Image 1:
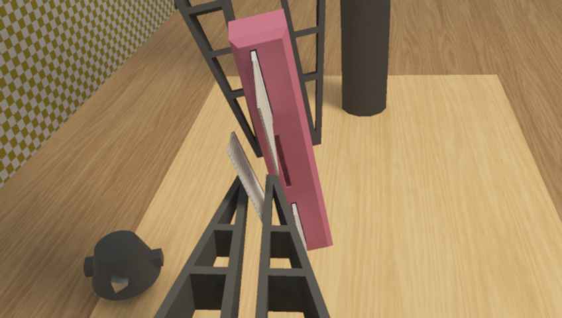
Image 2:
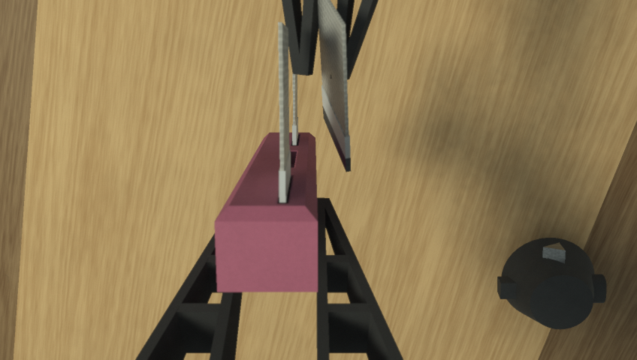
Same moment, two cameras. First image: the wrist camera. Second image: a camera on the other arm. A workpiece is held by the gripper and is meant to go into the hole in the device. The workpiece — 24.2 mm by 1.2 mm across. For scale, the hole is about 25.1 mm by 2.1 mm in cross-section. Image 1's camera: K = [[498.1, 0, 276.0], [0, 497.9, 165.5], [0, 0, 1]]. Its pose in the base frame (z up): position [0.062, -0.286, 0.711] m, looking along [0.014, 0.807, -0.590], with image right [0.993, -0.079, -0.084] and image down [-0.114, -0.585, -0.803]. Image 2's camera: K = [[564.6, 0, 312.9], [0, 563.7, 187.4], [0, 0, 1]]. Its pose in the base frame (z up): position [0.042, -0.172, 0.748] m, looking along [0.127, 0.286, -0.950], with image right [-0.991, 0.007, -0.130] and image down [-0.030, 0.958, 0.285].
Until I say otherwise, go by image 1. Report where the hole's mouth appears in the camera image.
(282,162)

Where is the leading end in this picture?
(247,162)

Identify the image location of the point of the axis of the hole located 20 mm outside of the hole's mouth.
(288,199)

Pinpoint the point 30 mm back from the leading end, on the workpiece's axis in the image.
(246,183)

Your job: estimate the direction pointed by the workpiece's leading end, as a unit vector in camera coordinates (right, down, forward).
[-0.05, -0.21, 0.98]

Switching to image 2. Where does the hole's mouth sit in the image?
(291,158)

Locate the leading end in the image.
(336,142)

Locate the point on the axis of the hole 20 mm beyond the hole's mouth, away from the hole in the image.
(291,82)

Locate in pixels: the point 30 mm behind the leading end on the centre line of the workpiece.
(330,30)

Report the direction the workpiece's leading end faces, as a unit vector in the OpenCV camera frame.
[0.07, 0.76, 0.64]

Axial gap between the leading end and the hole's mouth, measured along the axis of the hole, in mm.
5.4 mm

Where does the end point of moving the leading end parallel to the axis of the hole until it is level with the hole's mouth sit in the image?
(336,163)

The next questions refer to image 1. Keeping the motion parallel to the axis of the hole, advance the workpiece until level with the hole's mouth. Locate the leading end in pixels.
(247,153)

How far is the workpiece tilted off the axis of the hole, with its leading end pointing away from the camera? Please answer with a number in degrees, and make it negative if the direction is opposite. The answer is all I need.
+27

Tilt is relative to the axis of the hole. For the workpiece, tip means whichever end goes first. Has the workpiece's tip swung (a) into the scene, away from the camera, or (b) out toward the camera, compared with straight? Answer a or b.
a

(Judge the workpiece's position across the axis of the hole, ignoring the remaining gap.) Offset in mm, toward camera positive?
6.1 mm

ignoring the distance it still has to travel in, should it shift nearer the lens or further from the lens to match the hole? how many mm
further from the lens, 6.1 mm

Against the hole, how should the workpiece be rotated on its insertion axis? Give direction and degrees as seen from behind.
Clockwise 11°

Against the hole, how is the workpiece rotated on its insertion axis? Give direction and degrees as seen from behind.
Anticlockwise 11°

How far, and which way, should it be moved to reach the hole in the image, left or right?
12.6 mm right

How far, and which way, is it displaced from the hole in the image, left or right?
12.6 mm left

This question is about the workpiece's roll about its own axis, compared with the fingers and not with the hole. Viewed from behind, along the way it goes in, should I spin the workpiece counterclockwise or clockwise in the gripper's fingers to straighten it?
clockwise

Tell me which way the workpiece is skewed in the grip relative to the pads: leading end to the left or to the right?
Left

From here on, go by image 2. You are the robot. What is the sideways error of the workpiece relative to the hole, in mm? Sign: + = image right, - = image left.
+11.6 mm

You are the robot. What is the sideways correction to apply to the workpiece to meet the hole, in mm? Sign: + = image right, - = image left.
-11.6 mm
